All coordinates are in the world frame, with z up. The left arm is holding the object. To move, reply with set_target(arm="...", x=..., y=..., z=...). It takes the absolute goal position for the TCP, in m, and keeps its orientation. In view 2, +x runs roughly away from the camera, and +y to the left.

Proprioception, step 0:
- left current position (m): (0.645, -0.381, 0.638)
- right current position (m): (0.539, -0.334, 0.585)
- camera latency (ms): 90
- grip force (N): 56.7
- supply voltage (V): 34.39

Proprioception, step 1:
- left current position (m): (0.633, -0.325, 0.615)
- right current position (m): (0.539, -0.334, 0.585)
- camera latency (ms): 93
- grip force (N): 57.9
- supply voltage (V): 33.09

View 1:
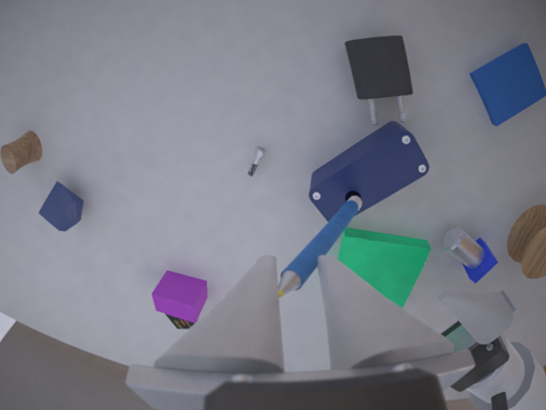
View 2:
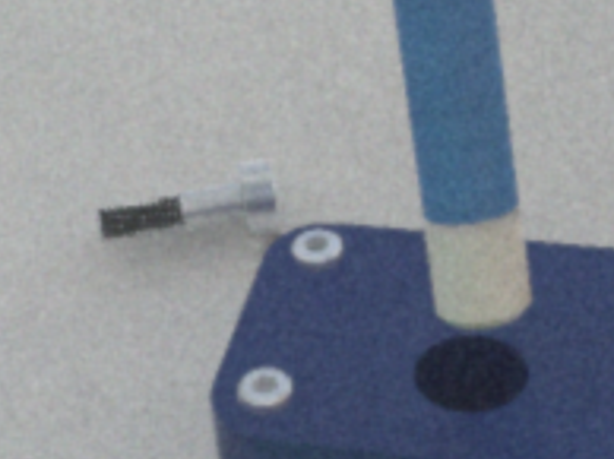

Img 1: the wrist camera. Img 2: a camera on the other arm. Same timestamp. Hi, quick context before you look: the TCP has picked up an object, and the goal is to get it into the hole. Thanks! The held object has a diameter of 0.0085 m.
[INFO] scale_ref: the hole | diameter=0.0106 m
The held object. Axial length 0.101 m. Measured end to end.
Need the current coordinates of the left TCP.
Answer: (0.633, -0.325, 0.615)
